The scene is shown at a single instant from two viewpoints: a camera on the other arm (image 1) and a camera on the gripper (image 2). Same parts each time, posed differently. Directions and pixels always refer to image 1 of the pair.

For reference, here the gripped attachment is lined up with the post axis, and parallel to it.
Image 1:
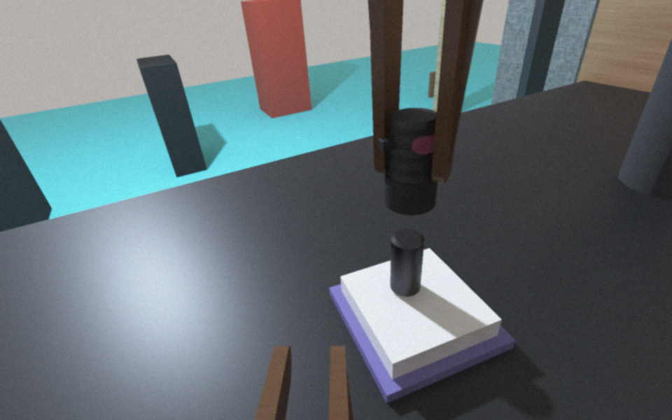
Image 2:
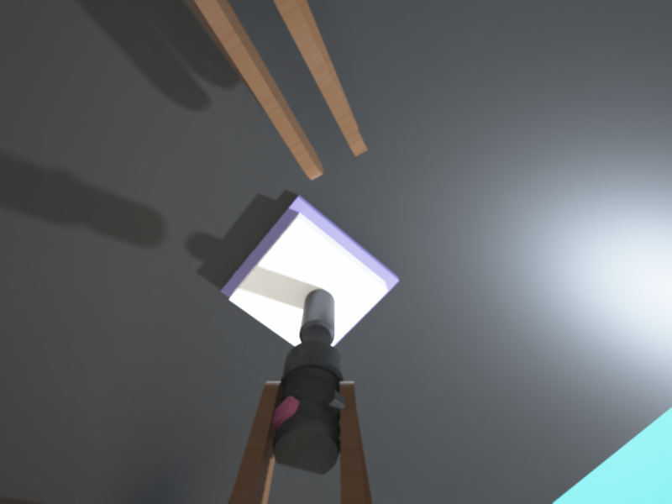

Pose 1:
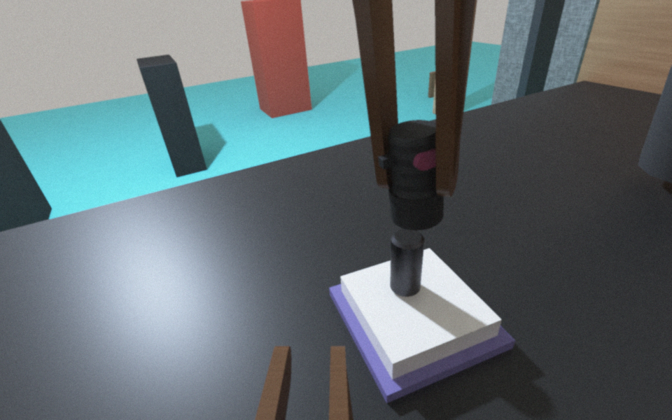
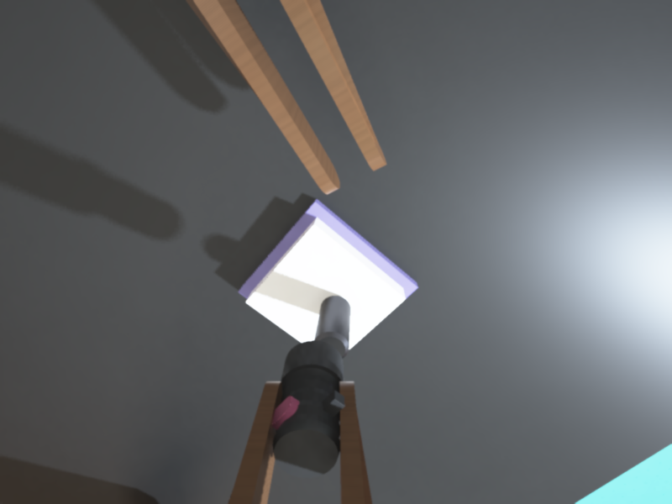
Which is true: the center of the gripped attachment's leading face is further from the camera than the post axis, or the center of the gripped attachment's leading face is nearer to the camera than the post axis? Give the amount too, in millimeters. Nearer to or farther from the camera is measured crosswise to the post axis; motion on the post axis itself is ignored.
6 mm nearer
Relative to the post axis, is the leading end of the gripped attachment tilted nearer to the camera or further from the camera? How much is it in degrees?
3 degrees further
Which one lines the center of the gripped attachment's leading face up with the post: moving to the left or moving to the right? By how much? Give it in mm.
3 mm left
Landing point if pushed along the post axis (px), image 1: [414, 245]

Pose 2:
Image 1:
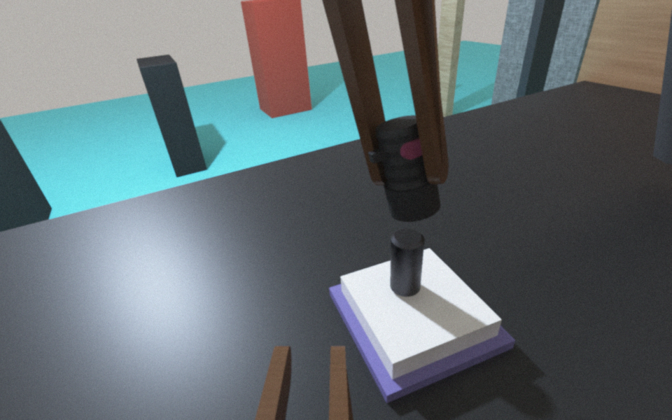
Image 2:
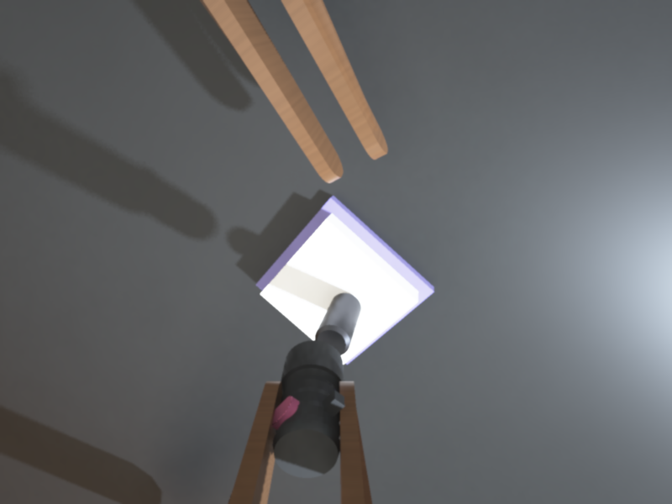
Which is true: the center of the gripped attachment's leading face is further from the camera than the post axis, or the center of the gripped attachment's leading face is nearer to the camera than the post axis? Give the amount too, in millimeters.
2 mm nearer
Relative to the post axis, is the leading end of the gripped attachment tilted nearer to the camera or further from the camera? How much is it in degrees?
3 degrees nearer
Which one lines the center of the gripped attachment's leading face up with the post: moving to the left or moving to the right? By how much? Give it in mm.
2 mm left
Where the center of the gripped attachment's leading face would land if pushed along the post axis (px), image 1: [413, 238]

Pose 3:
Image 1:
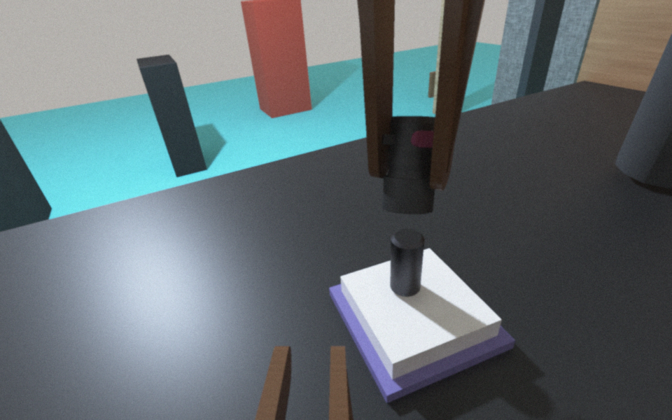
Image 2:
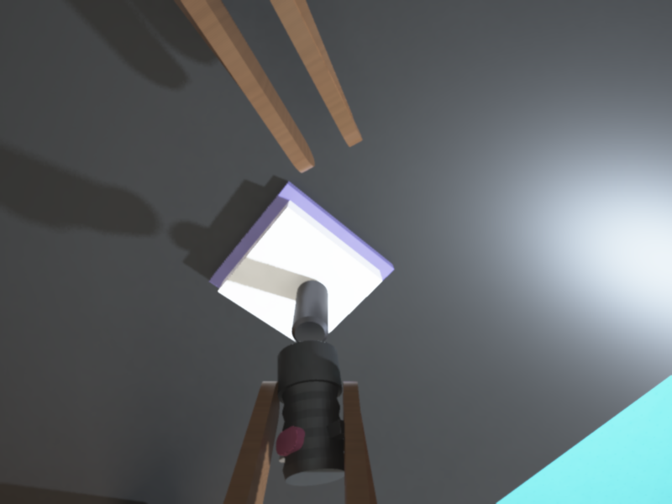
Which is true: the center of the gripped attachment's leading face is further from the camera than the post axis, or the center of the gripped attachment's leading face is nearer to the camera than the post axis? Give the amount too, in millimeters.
3 mm nearer
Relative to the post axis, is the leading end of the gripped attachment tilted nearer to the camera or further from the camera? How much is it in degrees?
21 degrees nearer
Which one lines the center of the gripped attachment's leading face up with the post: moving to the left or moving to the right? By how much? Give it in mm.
1 mm right
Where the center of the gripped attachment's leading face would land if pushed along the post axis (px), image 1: [405, 239]

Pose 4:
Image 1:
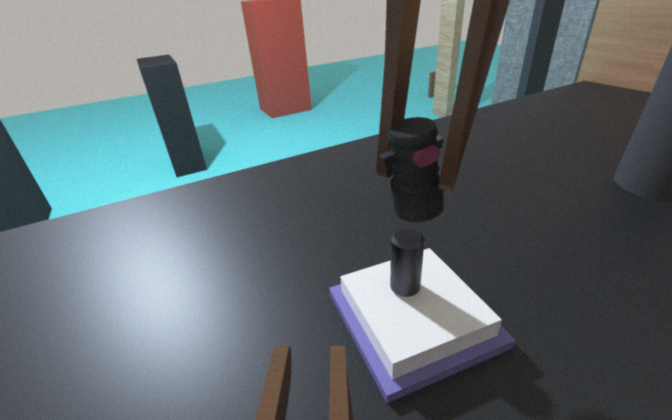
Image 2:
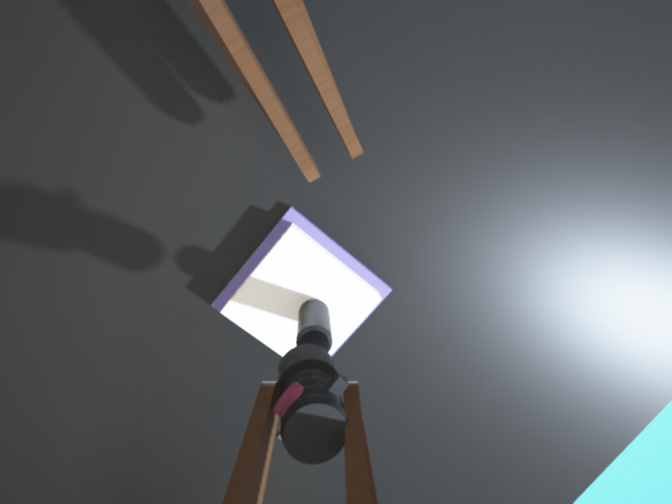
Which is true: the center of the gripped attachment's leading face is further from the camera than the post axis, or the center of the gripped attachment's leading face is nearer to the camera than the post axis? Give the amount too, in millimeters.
2 mm further
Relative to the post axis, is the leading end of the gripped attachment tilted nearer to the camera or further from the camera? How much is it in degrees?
6 degrees further
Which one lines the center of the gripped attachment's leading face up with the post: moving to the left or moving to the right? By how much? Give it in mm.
4 mm left
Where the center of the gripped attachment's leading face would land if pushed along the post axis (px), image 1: [416, 233]

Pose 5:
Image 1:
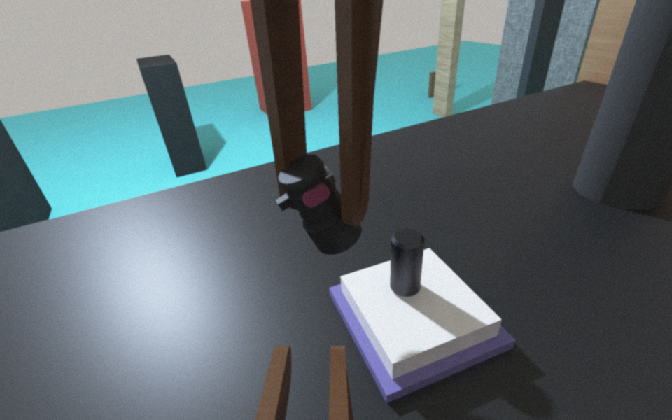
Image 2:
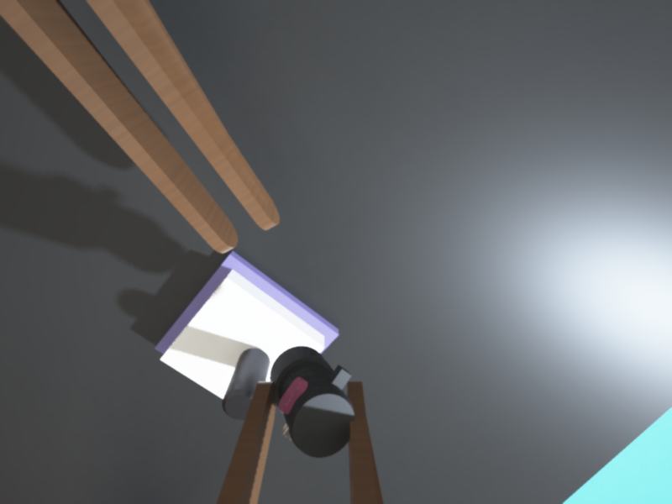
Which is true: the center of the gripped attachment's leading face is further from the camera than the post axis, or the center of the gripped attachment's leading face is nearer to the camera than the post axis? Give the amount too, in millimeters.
9 mm nearer
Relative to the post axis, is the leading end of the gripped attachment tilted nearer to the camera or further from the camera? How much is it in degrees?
8 degrees further
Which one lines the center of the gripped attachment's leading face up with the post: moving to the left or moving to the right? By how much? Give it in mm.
31 mm right
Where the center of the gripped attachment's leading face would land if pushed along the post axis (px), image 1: [339, 247]
